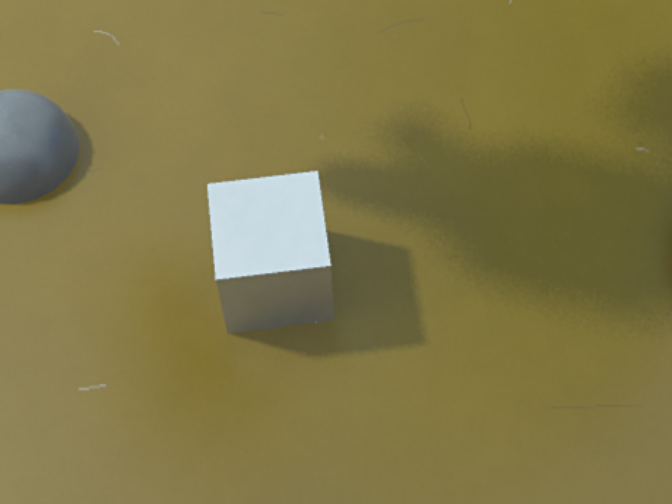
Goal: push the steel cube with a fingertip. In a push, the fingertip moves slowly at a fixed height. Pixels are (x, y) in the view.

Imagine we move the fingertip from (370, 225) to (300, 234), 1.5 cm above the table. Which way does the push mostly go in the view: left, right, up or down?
left

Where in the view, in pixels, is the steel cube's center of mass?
(271, 253)

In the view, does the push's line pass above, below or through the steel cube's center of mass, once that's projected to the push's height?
Above it

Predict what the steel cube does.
It slides, and turns counterclockwise by about 25° (seen from above).
